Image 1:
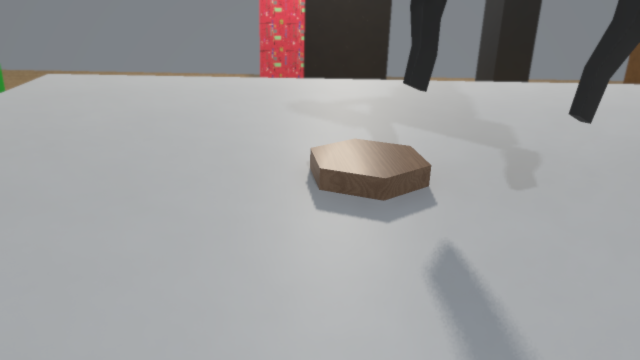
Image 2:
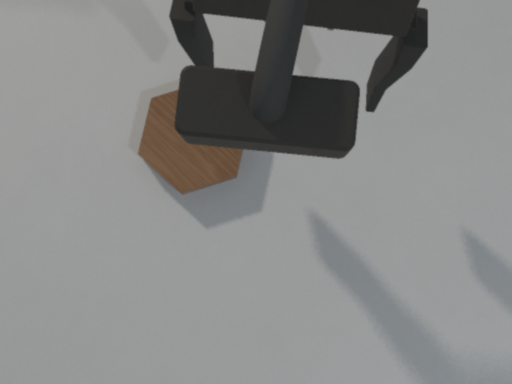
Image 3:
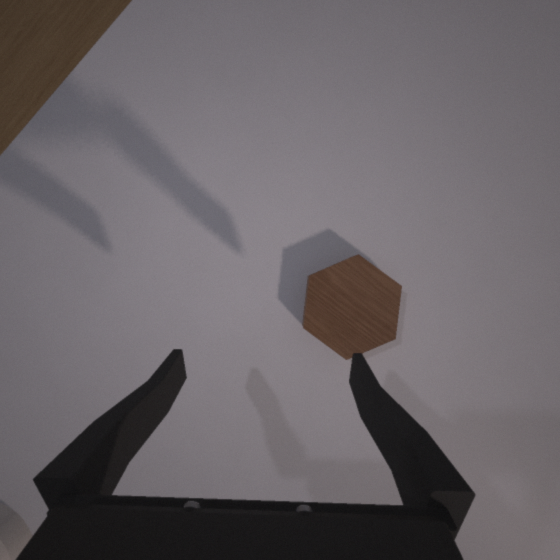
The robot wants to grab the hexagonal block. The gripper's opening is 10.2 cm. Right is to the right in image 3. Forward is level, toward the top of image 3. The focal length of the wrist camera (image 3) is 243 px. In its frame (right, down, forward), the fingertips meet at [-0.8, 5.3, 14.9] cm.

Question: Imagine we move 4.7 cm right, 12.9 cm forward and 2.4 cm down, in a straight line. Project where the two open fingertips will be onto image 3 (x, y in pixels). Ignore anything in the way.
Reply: [263, 170] and [409, 171]

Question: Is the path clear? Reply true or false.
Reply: true

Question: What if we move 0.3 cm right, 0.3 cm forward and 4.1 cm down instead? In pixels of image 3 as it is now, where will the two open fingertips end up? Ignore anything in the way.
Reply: [209, 342] and [339, 344]

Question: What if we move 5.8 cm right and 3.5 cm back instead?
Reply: [278, 421] and [446, 426]

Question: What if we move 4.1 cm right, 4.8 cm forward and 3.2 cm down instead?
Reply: [256, 284] and [395, 287]
